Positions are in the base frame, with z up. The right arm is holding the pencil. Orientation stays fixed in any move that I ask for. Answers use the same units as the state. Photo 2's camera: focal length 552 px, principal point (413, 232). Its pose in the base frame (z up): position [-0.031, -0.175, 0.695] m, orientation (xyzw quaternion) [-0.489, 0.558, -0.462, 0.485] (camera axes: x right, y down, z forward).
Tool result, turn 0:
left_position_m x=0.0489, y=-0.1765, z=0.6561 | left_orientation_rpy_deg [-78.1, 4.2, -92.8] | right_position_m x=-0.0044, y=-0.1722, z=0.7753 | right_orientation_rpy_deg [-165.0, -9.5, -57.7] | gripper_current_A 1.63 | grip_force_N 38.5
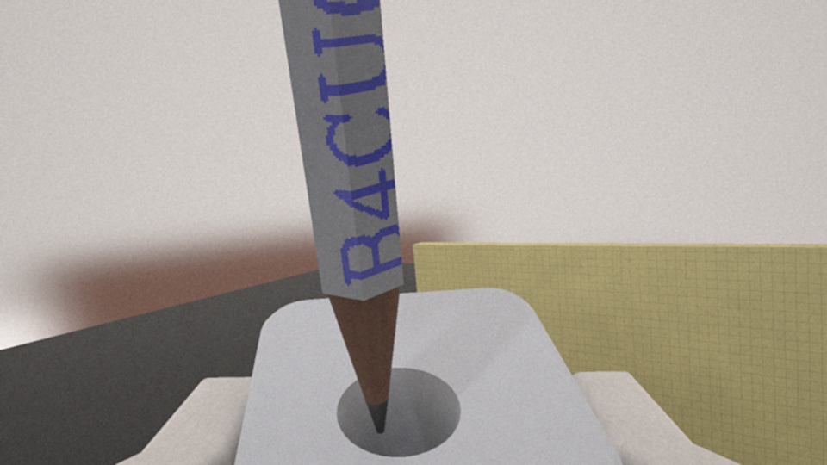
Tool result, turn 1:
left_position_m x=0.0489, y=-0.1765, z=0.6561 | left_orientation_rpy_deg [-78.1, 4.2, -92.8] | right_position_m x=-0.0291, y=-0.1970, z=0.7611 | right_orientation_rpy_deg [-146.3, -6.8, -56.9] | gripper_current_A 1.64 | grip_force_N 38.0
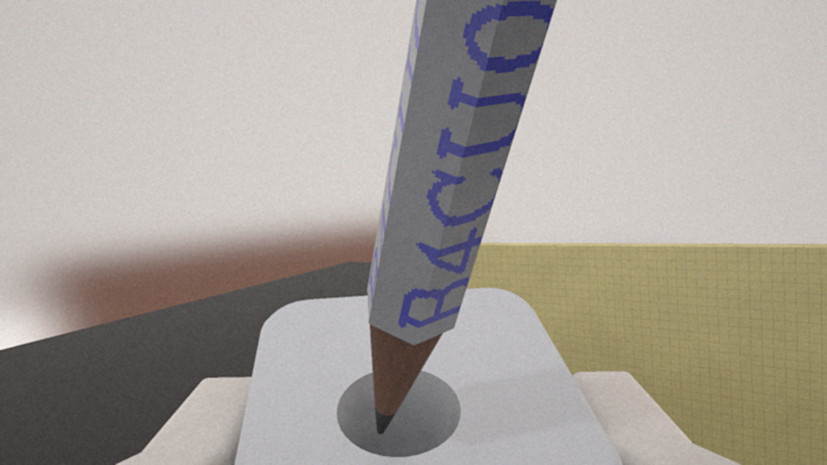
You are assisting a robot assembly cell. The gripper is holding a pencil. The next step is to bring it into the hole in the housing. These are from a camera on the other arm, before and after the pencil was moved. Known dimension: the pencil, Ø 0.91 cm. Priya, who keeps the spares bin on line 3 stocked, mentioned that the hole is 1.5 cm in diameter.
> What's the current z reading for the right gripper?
0.7611 m

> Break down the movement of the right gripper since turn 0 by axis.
x=-0.0247, y=-0.0248, z=-0.0142
